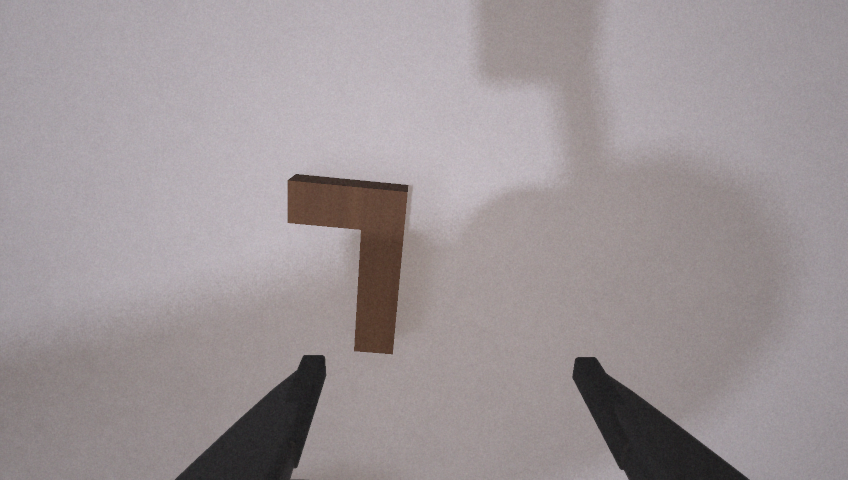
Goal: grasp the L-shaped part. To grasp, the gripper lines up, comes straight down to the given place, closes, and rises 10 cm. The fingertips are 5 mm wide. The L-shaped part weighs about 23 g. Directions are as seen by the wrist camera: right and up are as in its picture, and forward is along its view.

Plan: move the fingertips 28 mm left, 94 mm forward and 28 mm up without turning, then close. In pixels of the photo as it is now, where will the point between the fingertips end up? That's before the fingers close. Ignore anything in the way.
(381, 256)

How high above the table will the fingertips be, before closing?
12 mm

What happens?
It's held firmly, and lifts cleanly.

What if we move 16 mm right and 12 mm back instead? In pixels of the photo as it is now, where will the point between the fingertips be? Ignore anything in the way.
(513, 379)

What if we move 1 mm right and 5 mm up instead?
(453, 347)

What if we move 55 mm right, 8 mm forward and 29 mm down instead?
(632, 457)

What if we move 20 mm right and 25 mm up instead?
(522, 278)
